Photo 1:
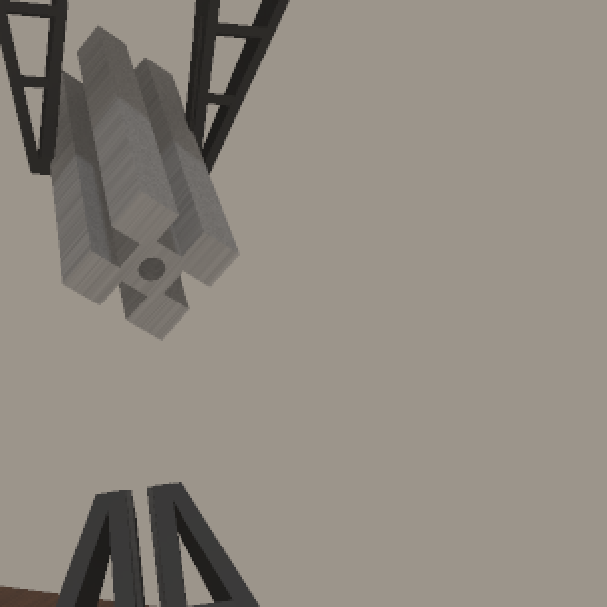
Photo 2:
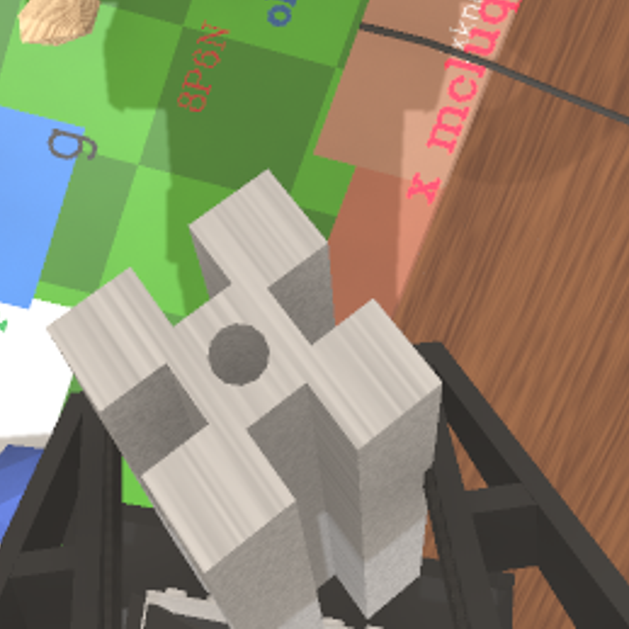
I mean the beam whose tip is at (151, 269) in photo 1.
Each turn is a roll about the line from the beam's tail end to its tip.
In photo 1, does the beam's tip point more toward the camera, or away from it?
Toward
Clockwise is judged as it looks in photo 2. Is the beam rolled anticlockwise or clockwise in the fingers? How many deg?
29° anticlockwise
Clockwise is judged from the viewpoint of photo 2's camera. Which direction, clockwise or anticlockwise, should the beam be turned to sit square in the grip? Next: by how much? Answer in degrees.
29° clockwise
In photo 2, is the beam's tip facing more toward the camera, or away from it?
Away
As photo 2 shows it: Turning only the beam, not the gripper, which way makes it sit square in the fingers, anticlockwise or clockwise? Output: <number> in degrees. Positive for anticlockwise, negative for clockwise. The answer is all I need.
-29
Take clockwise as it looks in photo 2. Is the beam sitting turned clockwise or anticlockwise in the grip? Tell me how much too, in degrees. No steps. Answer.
29° anticlockwise
